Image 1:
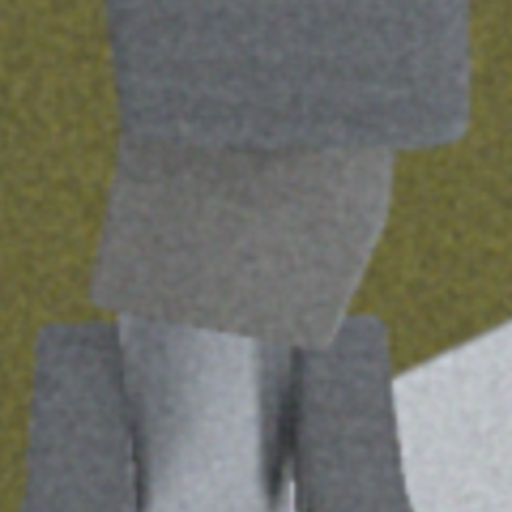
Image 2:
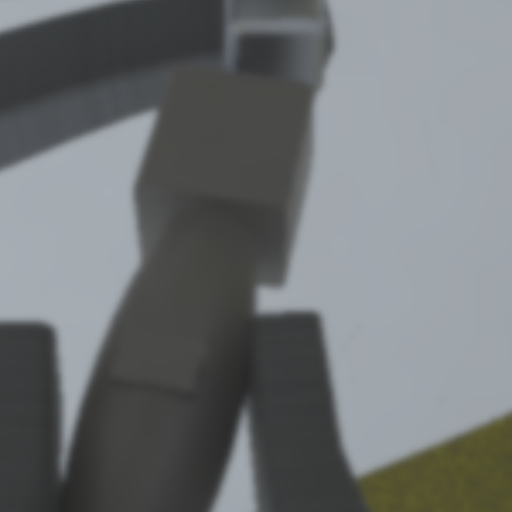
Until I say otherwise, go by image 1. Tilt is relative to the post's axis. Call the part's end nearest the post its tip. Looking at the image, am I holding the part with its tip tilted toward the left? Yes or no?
Yes

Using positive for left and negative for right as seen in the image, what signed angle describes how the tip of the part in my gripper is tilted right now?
9°

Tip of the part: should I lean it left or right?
Right.

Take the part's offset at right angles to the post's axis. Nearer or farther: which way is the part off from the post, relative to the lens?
Nearer

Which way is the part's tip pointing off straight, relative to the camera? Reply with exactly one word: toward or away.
away

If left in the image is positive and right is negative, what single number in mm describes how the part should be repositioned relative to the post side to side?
+1 mm

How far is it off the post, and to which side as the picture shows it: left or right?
1 mm to the right

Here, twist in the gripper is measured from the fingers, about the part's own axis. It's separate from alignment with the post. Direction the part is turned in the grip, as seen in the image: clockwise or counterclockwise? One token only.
counterclockwise
